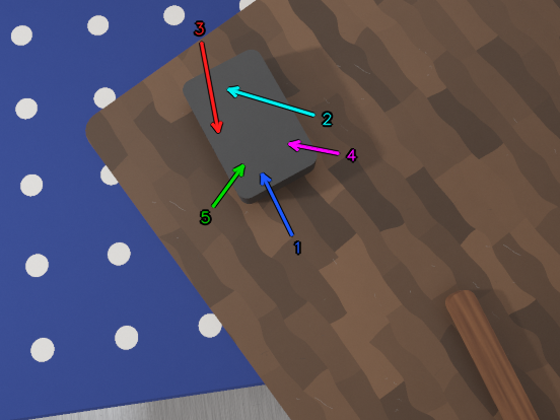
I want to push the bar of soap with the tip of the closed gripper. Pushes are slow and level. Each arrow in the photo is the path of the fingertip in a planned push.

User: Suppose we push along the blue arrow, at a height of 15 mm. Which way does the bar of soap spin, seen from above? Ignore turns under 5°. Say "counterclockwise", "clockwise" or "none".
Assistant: none
